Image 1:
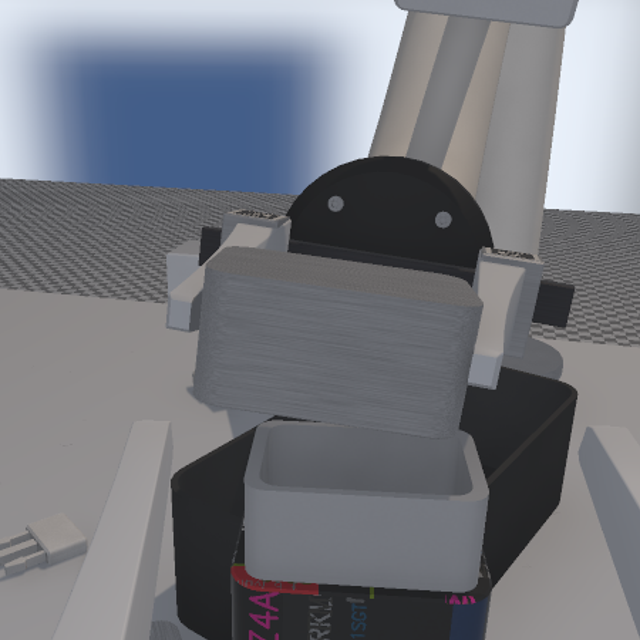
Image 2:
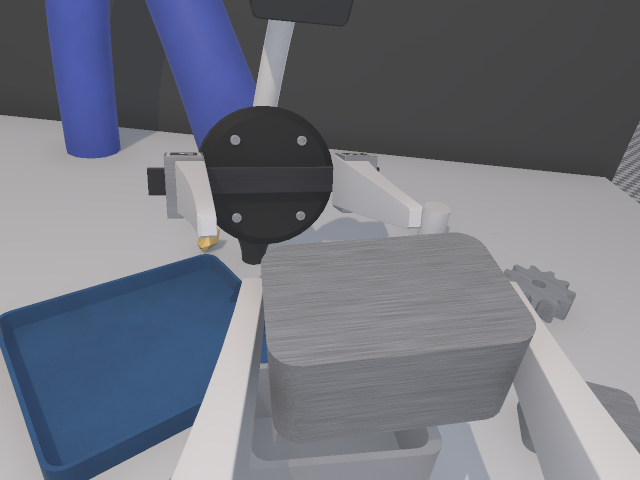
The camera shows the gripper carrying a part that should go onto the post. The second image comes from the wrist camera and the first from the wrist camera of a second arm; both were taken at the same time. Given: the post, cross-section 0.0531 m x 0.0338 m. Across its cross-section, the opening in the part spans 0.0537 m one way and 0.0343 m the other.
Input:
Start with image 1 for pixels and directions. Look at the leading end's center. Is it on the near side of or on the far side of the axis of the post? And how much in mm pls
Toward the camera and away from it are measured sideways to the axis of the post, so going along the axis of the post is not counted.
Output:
0.6 mm to the far side

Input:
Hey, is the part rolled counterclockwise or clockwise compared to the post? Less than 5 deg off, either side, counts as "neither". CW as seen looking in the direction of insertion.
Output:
neither

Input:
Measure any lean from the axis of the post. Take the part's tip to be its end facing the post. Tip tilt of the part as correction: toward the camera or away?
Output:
As correction, the tip should be tilted 6° away from the camera.

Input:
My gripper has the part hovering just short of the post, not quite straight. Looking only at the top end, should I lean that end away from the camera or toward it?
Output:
Toward the camera.

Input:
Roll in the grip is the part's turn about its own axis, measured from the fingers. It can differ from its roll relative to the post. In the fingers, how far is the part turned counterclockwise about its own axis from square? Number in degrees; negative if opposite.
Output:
8
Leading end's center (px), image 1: (325, 394)
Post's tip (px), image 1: (364, 457)
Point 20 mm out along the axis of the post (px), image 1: (368, 377)
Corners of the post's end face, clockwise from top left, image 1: (258, 419), (470, 429), (492, 502), (241, 489)
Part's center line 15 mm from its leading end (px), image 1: (335, 330)
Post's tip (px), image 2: (335, 405)
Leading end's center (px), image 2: (377, 366)
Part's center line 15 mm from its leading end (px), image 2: (383, 327)
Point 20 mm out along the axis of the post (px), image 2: (344, 352)
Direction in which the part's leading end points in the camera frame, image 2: [-0.02, 0.79, 0.61]
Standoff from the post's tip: 15.3 mm
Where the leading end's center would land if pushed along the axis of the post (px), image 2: (368, 405)
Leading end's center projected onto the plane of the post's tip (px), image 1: (323, 453)

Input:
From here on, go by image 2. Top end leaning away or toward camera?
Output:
toward

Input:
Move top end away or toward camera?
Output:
away

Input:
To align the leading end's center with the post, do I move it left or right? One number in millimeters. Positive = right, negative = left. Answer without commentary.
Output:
-9.0

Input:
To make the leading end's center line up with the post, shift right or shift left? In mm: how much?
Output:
9.0 mm left
